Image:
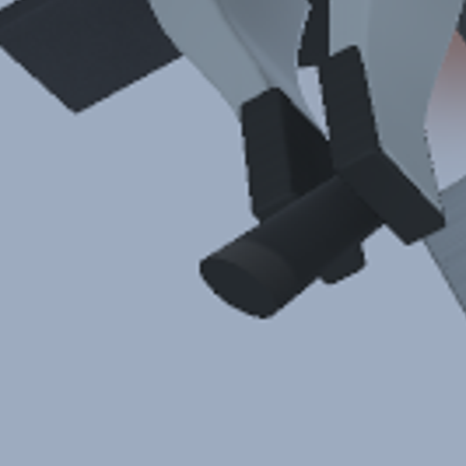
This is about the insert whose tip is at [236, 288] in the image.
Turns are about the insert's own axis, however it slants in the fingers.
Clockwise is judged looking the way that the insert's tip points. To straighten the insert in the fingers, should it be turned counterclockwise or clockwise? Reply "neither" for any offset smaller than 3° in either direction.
counterclockwise
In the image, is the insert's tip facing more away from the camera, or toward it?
toward
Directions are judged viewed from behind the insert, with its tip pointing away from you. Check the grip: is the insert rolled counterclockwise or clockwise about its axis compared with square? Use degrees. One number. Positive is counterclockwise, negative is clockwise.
-29
